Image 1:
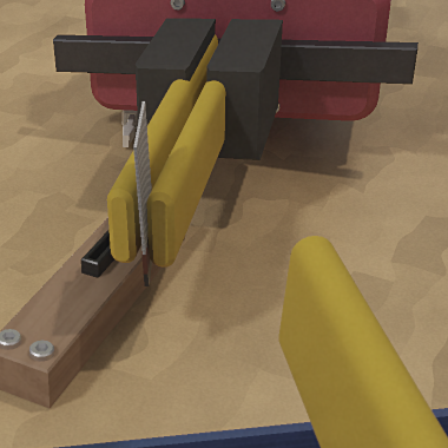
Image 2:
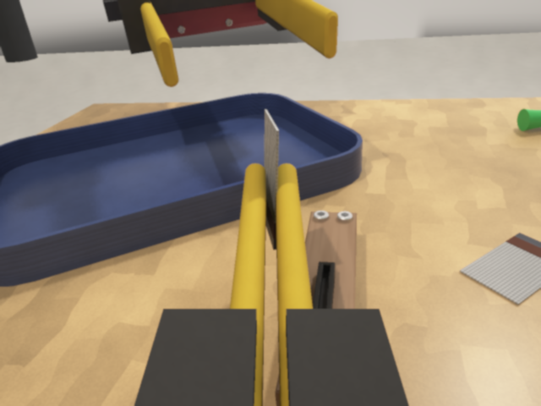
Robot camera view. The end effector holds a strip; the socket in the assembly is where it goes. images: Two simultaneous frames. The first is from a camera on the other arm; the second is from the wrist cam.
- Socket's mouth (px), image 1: (111, 237)
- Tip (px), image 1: (150, 260)
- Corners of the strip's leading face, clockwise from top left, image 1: (151, 235), (155, 235), (148, 286), (144, 286)
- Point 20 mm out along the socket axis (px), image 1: (111, 177)
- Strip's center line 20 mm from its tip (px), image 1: (145, 195)
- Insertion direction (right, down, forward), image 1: [0.03, 0.78, 0.63]
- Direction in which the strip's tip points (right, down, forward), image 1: [0.13, 0.77, 0.63]
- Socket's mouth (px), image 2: (323, 288)
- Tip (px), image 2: (269, 231)
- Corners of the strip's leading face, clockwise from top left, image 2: (262, 215), (265, 215), (276, 249), (273, 249)
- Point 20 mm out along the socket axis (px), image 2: (323, 235)
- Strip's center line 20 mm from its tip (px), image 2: (270, 179)
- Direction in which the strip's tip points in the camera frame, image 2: [-0.02, 0.89, 0.46]
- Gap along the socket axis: 8.9 mm
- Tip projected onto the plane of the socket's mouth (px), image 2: (271, 252)
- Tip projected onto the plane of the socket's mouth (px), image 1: (149, 286)
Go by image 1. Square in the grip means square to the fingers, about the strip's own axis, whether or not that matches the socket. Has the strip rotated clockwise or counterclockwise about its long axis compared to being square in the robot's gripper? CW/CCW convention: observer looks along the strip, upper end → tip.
Counterclockwise
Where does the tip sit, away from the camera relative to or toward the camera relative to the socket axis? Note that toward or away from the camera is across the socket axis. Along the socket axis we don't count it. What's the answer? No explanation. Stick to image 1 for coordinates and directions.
Toward
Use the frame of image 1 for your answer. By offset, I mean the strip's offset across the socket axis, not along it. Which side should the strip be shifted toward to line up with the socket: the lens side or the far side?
the far side
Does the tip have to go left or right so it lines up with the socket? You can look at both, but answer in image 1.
Left
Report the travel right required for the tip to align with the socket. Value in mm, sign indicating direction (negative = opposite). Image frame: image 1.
-11.0
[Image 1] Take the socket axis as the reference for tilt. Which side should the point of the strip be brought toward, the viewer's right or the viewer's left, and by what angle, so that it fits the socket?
The viewer's left, 6°
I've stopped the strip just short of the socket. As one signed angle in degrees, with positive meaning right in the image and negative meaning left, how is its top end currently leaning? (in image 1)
-6°
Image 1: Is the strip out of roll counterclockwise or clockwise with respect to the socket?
Counterclockwise
